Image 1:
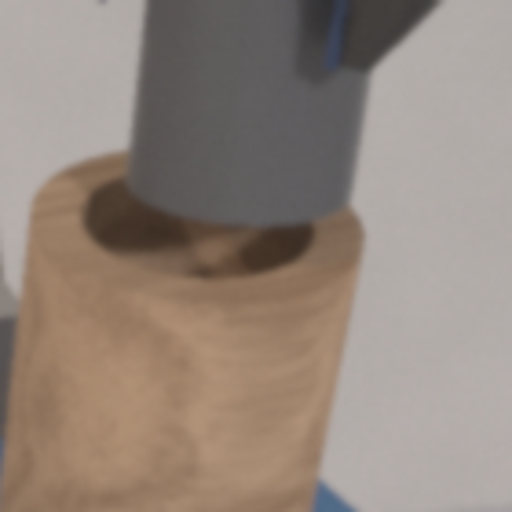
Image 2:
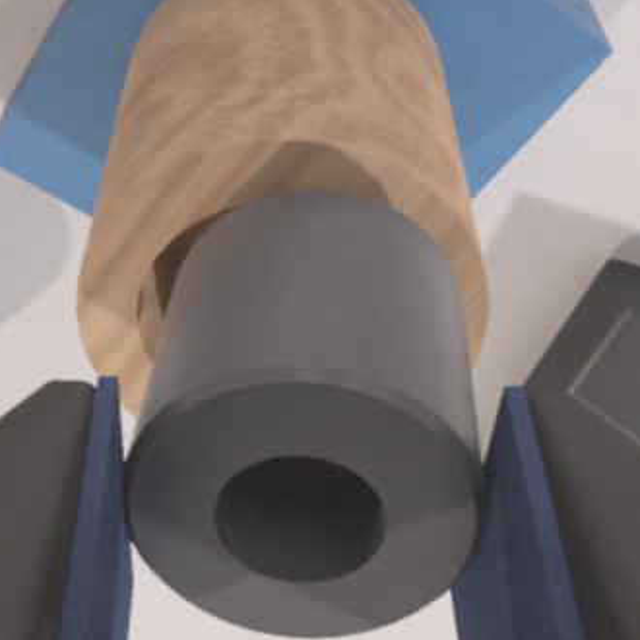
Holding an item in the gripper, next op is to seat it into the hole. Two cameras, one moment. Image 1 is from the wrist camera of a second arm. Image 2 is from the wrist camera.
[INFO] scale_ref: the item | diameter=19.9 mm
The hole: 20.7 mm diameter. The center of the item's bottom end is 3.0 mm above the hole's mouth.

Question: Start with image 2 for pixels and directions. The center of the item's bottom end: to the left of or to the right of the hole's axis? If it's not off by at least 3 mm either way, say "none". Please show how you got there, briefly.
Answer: Leading end at x=315, y=322, hole at x=280, y=324
Gap along the axis ≈ 3.0 mm
Pushed straight in, it lands at x=315, y=295
Its miss has a component of 34.5 px to the right
Scale that way ≈ 14.12 px/mm
Offset = 34.5 / 14.12 = 2.4 mm
So: none

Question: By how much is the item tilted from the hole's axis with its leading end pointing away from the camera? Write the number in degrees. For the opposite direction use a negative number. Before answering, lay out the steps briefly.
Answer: Leading end at x=315, y=322
10 mm back along its center line: x=308, y=411
If it were straight, that would be at x=318, y=424
The difference has a component of 12.0 px nearer to the camera
At about 11.86 px/mm, that's 12.0 / 11.86 = 1.0 mm
Its tail end leans asin(1.0 / 10) = 6° that way, so its leading end points further from the camera
So: 6

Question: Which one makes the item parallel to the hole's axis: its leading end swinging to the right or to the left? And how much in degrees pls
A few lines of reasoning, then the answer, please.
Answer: Leading end at x=315, y=322
10 mm back along its center line: x=308, y=411
If it were straight, that would be at x=318, y=424
The difference has a component of 9.6 px to the left
At about 16.37 px/mm, that's 9.6 / 16.37 = 0.6 mm
Its tail end leans asin(0.6 / 10) = 3° that way, so its leading end points to the right
So: 3 degrees left

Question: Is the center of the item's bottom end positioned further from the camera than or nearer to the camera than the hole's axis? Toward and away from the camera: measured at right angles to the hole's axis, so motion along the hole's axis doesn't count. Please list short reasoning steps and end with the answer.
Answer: Image 2: leading end at x=315, y=322, hole at x=280, y=324
Image 1: leading end at x=238, y=185, hole at x=196, y=222
Let g be the gap along the axis, d the offset away from image 2's camera, and s the offset to the right in image 2
s ≈ 2.4 mm
In image 2 it looks -0.1 mm out along the axis: 0.62 g + 0.78 d - 0.02 s = -0.1
In image 1 it looks 3.4 mm out along the axis: 0.9 g - 0.42 d - 0.14 s = 3.4
Solving: g = 3.0 mm, d = -2.5 mm
So: Nearer
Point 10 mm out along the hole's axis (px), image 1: x=213, y=113
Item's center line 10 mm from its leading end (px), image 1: x=254, y=70
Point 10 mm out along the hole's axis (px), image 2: x=279, y=420
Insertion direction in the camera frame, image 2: [0.04, -0.68, 0.73]
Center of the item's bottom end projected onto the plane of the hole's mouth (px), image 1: x=233, y=217
